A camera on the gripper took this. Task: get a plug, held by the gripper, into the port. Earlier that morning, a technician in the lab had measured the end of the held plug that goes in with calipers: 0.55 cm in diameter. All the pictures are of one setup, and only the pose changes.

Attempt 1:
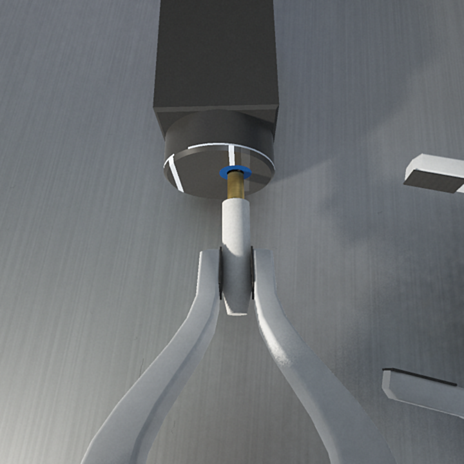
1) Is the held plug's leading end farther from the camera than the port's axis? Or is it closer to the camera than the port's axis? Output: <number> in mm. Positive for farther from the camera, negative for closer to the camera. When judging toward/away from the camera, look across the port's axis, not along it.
0.0
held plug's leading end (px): [235, 173]
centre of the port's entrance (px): [235, 173]
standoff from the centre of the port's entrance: 0.1 mm

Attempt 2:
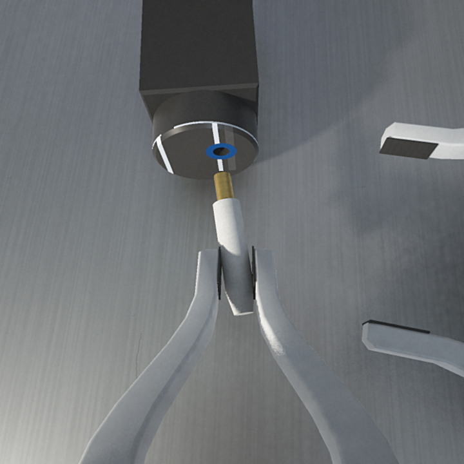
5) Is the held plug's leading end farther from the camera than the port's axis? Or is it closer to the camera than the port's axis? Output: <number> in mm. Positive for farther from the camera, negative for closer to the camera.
-3.5
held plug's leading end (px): [221, 173]
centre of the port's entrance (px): [221, 151]
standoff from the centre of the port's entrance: 10.4 mm

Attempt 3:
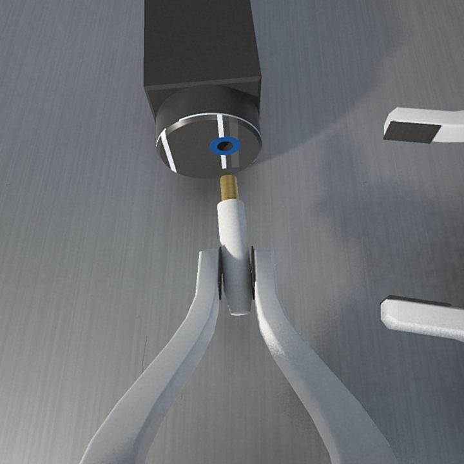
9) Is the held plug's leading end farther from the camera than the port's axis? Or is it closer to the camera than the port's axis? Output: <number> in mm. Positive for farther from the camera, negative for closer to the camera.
0.1
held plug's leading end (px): [228, 176]
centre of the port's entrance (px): [225, 146]
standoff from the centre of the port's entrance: 12.5 mm

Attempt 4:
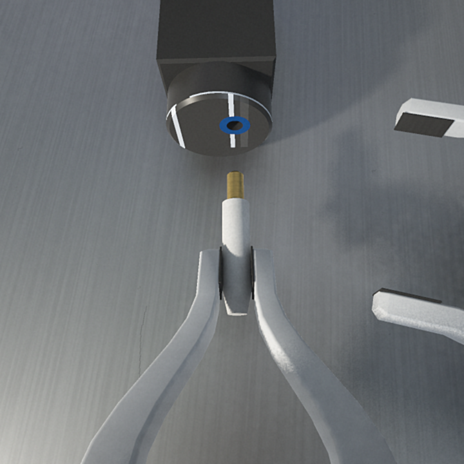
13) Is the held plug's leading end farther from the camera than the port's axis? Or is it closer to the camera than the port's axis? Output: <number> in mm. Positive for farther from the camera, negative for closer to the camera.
0.1
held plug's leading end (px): [235, 173]
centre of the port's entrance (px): [234, 125]
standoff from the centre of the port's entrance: 18.7 mm

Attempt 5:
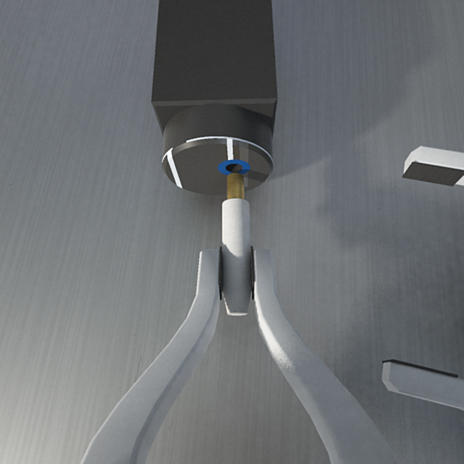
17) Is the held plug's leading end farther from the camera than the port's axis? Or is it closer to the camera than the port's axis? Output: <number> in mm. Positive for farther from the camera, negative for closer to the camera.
1.8
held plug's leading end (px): [235, 174]
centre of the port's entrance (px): [234, 167]
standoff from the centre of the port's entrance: 1.7 mm

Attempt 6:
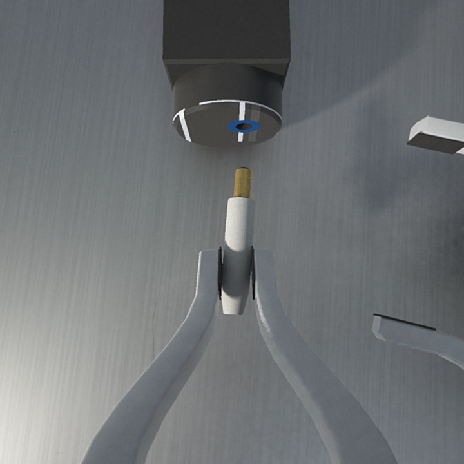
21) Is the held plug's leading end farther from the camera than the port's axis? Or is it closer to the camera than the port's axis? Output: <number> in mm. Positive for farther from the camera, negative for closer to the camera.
-3.7
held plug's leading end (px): [244, 169]
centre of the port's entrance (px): [244, 126]
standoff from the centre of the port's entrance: 16.1 mm

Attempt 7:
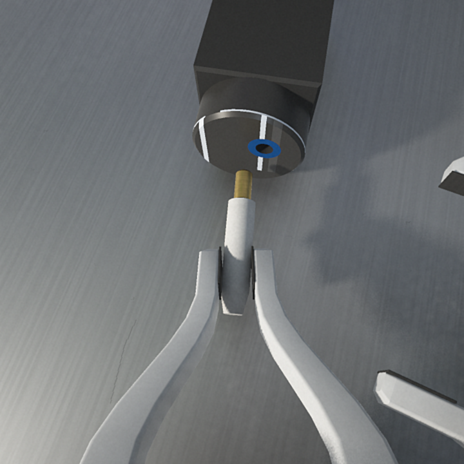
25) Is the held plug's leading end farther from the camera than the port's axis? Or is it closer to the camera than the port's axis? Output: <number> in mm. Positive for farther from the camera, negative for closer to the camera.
5.4
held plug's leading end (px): [244, 171]
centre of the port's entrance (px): [264, 148]
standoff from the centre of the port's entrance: 6.7 mm

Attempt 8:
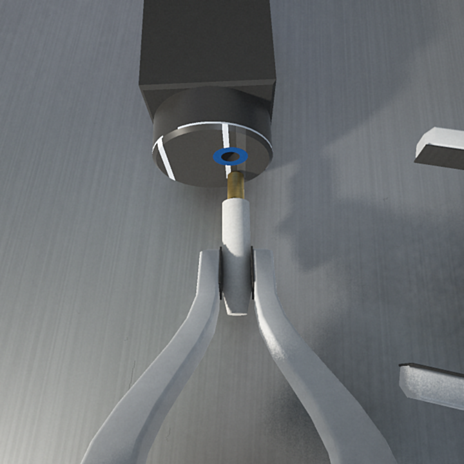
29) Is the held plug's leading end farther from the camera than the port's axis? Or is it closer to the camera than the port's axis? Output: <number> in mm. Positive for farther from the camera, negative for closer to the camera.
10.6
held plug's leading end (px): [235, 173]
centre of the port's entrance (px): [230, 156]
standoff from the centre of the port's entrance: 0.2 mm
